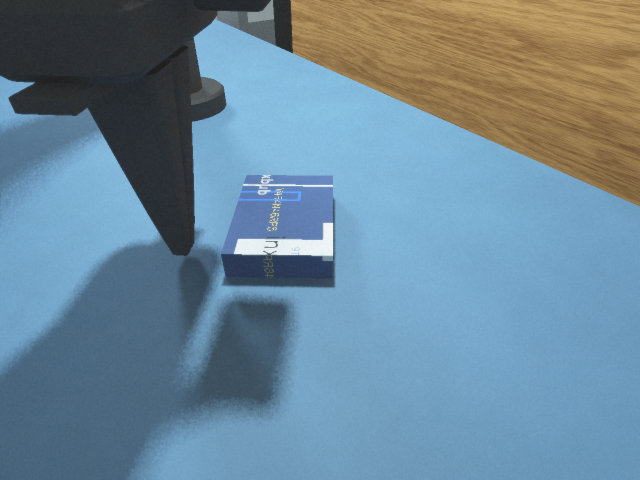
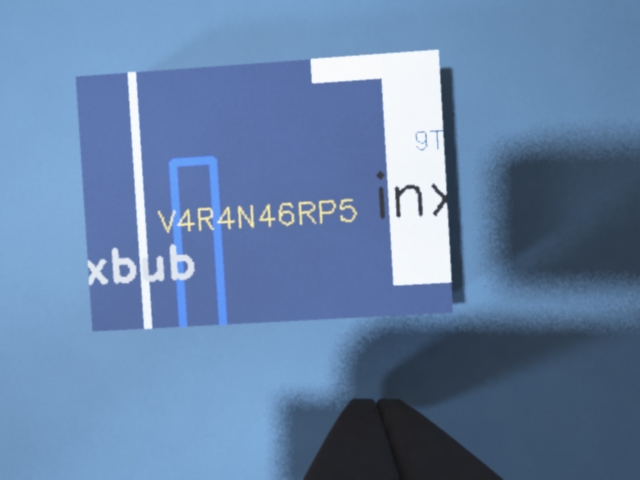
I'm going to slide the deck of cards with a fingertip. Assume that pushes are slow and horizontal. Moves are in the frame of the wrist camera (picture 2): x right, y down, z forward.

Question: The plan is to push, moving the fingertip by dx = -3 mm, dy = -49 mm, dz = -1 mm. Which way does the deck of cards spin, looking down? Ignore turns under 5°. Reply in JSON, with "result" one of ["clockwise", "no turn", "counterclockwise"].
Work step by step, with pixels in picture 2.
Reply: The push goes from (375, 414) to (363, 236).
In picture 2, it goes mostly up.
The center of mass is at (267, 196).
The push's line passes right of the center of mass.
Pushing up, right of the center of mass, turns it counterclockwise.
Answer: {"result": "counterclockwise"}

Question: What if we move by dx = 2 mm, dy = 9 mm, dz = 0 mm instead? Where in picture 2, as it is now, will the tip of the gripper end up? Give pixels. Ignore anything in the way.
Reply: (383, 448)
